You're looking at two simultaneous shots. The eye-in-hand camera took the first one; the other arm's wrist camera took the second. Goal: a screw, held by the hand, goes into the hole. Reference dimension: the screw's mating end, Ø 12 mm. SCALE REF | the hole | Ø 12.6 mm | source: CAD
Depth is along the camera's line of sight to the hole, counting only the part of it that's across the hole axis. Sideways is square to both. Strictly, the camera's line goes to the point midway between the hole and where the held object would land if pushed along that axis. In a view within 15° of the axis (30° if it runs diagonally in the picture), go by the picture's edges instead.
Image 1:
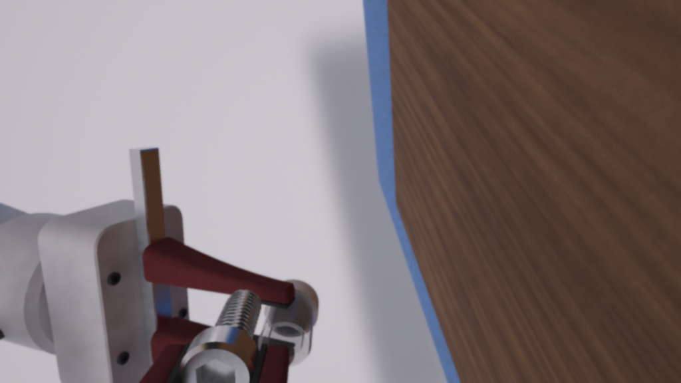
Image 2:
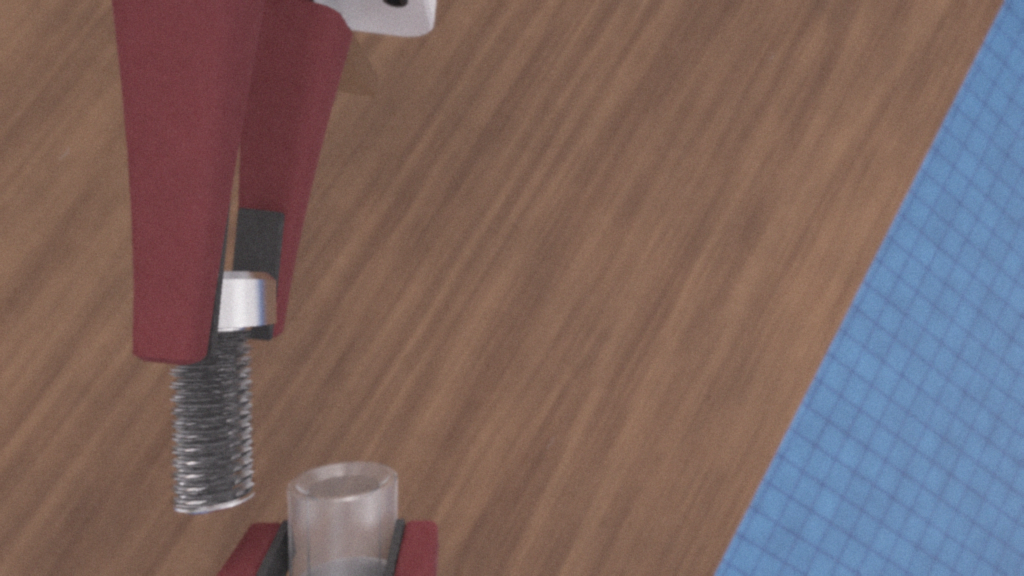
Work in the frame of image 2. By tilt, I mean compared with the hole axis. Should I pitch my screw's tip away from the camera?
Yes.
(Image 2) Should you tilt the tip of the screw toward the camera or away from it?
away
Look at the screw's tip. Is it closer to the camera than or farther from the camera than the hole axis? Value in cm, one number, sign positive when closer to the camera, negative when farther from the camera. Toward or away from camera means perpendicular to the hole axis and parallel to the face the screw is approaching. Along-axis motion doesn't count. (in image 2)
+0.66
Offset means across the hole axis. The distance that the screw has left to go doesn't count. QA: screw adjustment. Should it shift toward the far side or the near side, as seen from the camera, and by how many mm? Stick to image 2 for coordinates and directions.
Far side, 6.6 mm
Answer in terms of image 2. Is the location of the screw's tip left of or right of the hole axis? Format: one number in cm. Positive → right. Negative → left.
-2.00
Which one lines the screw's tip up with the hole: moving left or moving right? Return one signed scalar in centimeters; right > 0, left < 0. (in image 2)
+2.00
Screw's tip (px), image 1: (244, 305)
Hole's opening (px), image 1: (284, 344)
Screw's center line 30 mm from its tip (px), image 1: (221, 364)
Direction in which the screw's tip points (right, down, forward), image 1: [-0.06, -0.21, 0.98]
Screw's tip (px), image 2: (214, 499)
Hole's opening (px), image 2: (343, 478)
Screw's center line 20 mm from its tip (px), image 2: (212, 370)
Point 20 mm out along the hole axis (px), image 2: (342, 367)
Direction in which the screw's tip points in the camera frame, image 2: [0.02, 1.00, 0.00]
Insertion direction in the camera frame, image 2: [0.00, 1.00, 0.03]
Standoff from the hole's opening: 0.19 cm
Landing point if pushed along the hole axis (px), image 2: (214, 511)
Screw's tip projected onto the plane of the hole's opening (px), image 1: (245, 302)
